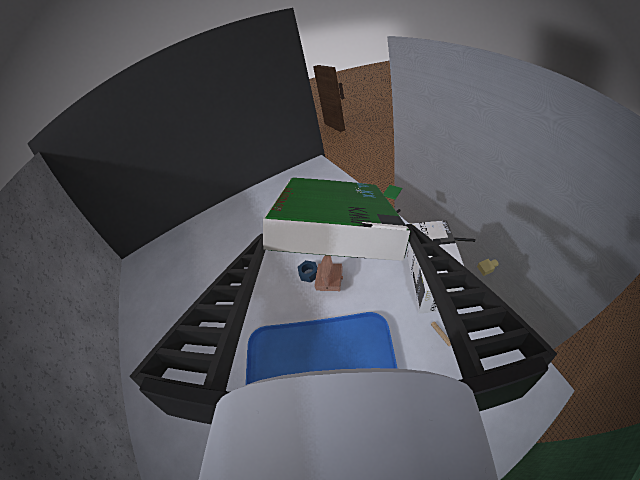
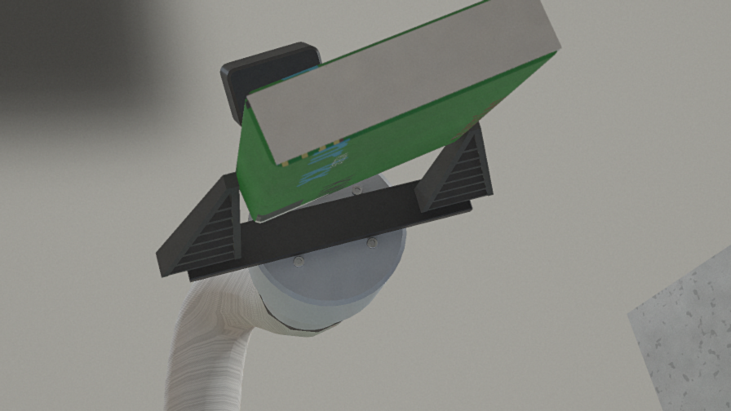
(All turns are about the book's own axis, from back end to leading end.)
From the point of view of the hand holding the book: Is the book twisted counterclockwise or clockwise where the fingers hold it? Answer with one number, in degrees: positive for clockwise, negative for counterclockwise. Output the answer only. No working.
9.1
